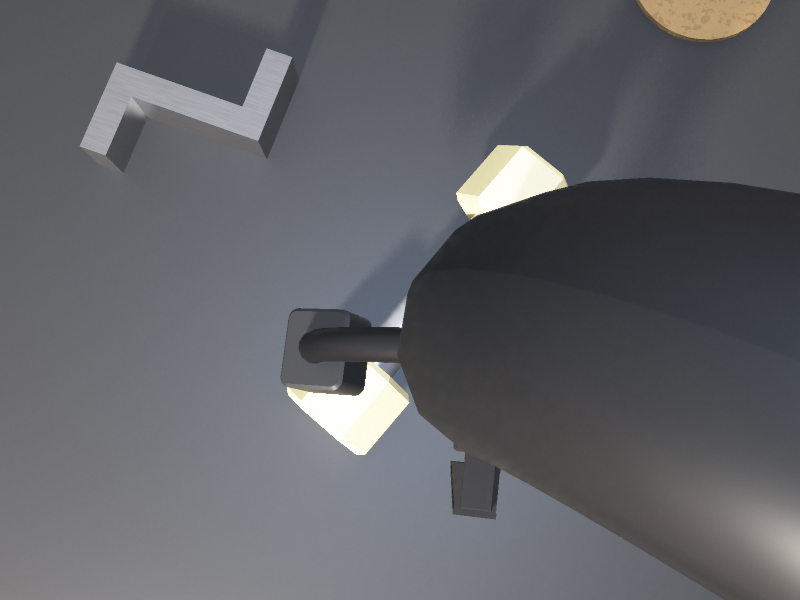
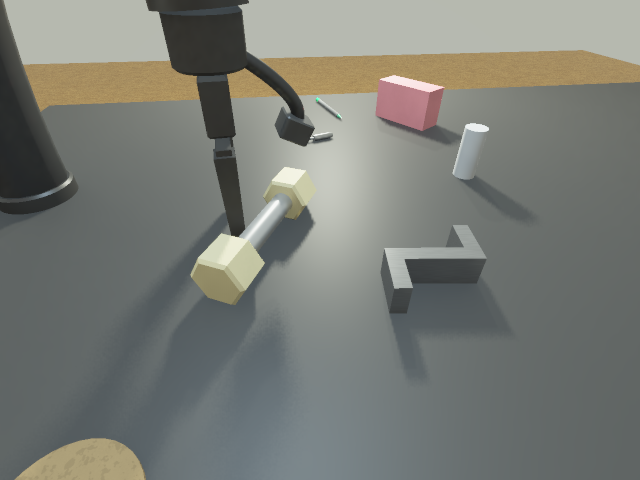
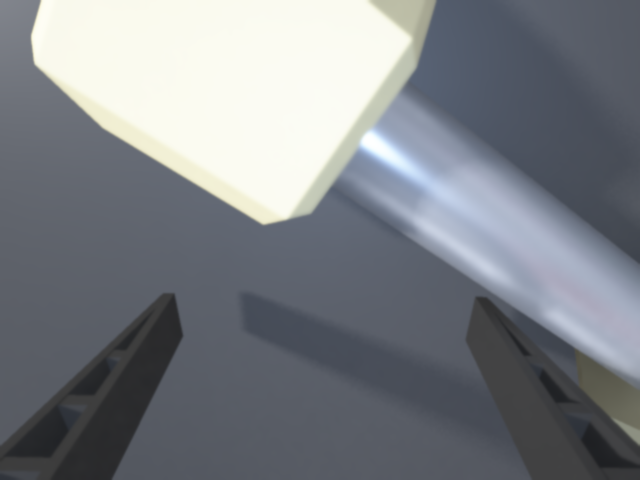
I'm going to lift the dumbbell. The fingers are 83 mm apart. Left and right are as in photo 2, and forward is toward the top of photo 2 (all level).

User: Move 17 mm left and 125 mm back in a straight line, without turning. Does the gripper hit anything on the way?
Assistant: Yes
